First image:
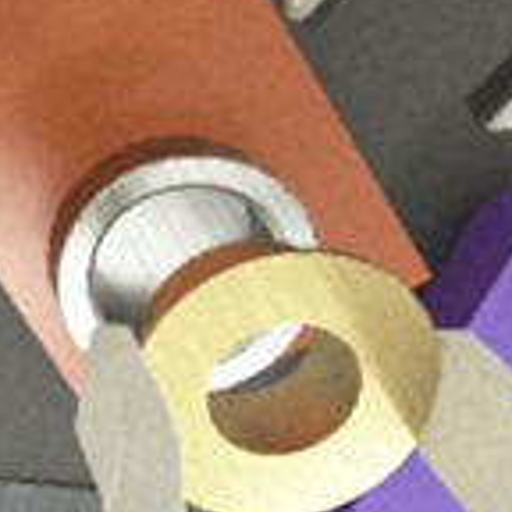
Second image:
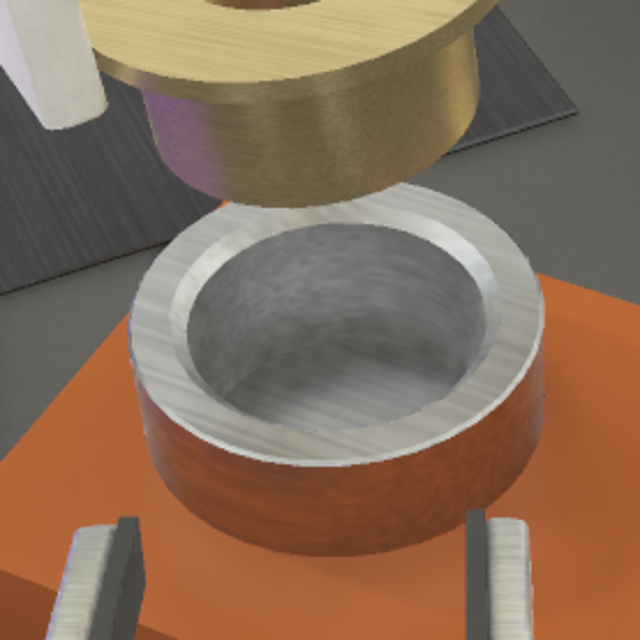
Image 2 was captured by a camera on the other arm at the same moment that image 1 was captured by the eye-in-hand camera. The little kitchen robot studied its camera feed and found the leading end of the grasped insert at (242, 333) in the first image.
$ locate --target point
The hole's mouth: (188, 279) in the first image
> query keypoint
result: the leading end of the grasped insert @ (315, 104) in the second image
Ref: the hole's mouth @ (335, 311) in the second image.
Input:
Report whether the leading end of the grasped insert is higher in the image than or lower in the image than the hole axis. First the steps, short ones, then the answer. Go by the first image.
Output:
Leading end at (242, 333), hole at (188, 279)
Gap along the axis ≈ 27.3 mm
Pushed straight in, it lands at (195, 266)
Its miss has a component of 13.0 px toward the top of the picture
Scale that way ≈ 5.8 px/mm
Offset = 13.0 / 5.8 = 2.2 mm
Final answer: higher

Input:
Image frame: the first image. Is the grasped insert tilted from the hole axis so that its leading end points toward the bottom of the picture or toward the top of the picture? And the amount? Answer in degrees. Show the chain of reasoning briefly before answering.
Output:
Leading end at (242, 333)
10 mm back along its center line: (266, 367)
If it were straight, that would be at (263, 362)
The difference has a component of 5.2 px toward the bottom of the picture
At about 6.81 px/mm, that's 5.2 / 6.81 = 0.8 mm
Its rear end leans asin(0.8 / 10) = 5° that way, so its leading end points toward the top of the picture
Final answer: 5° up

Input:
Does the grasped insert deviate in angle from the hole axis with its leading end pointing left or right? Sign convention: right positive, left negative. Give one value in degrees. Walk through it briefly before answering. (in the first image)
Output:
Leading end at (242, 333)
10 mm back along its center line: (266, 367)
If it were straight, that would be at (263, 362)
The difference has a component of 4.0 px right
At about 7.58 px/mm, that's 4.0 / 7.58 = 0.5 mm
Its rear end leans asin(0.5 / 10) = 3° that way, so its leading end points left
Final answer: -3

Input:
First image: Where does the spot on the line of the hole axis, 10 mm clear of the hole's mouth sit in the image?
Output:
(204, 302)

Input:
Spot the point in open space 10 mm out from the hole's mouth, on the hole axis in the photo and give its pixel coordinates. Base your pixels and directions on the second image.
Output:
(327, 234)

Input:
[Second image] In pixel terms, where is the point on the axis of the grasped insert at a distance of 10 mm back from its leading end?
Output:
(297, 8)

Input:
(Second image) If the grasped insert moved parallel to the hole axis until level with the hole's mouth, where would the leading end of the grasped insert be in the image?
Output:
(337, 327)
